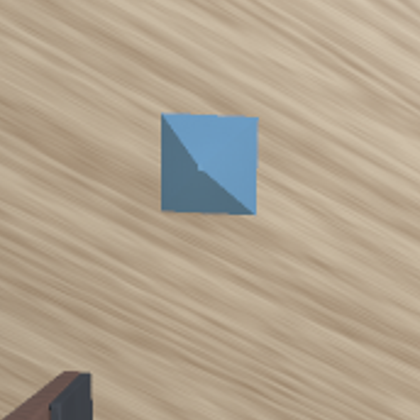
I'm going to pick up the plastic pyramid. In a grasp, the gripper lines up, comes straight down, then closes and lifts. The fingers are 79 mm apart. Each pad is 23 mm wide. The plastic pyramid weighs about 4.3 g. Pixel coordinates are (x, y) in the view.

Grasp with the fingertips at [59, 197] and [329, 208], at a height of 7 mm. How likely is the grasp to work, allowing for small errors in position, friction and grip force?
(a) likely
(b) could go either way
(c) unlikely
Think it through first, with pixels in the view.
Way in: clear.
The fingers overlap it by 9 mm from their tips.
They meet a corner or a slope.
That's too steep for friction to hold.
Answer: c
